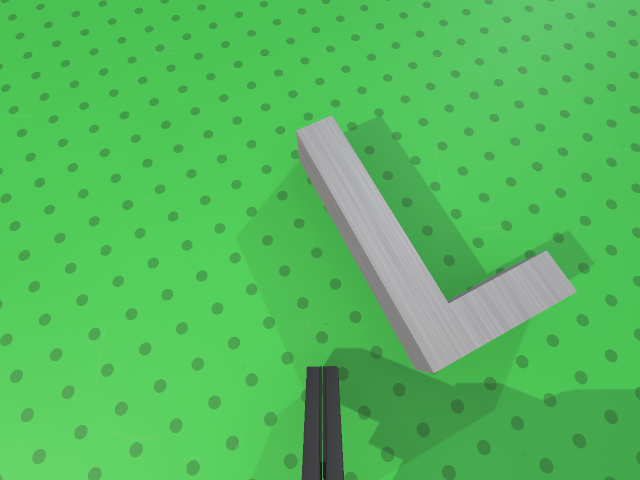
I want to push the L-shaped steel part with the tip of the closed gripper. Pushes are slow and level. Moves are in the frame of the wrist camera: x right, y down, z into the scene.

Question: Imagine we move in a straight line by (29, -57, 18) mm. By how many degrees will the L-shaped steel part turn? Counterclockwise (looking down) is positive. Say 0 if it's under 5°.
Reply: -27
